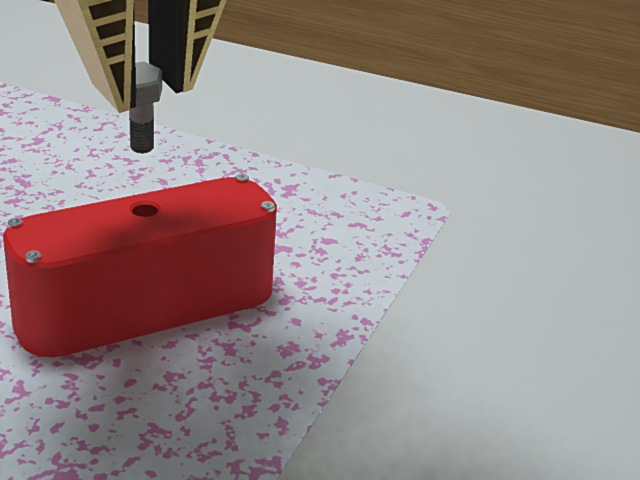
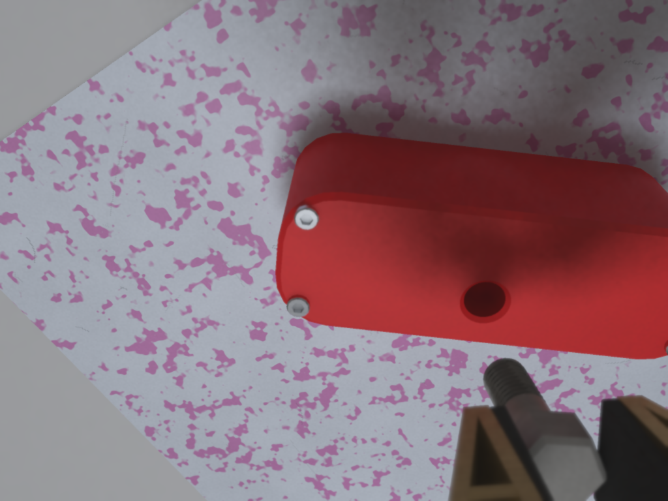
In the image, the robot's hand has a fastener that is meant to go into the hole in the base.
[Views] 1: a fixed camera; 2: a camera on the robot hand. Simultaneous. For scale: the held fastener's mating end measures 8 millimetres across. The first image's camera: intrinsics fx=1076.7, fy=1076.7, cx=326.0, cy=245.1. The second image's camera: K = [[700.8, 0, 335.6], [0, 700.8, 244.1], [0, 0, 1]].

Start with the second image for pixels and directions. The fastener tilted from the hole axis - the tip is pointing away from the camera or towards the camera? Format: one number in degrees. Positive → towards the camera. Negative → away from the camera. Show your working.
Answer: Tip at [504, 376]
20 mm back along its center line: [539, 441]
If it were straight, that would be at [526, 458]
The difference has a component of 12.8 px towards the camera
At about 4.83 px/mm, that's 12.8 / 4.83 = 2.7 mm
Its back end leans asin(2.7 / 20) = 8° that way, so its tip points away from the camera
=> -8

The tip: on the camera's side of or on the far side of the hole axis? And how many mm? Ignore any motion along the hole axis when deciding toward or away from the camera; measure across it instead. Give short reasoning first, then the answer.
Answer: The second image: tip at [504, 376], hole at [485, 302]
The first image: tip at [142, 146], hole at [144, 208]
Let g be the gap along the axis, d the offset away from the second image's camera, and s the offset to the right in the second image
s ≈ -0.4 mm
In the second image it looks 13.7 mm out along the axis: 0.56 g + 0.83 d = 13.7
In the first image it looks 20.1 mm out along the axis: 0.85 g + 0.37 d - 0.37 s = 20.1
Solving: g = 23.1 mm, d = 0.9 mm
=> Far side, 0.9 mm

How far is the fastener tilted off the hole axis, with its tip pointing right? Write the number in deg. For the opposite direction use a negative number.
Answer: -7
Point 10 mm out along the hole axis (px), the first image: [144, 182]
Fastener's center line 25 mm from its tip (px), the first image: [140, 83]
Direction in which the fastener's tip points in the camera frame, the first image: [-0.10, 0.72, 0.69]
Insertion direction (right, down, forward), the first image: [-0.07, 0.84, 0.54]
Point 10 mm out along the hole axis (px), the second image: [493, 329]
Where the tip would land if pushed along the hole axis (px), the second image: [484, 306]
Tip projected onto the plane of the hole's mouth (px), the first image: [143, 206]
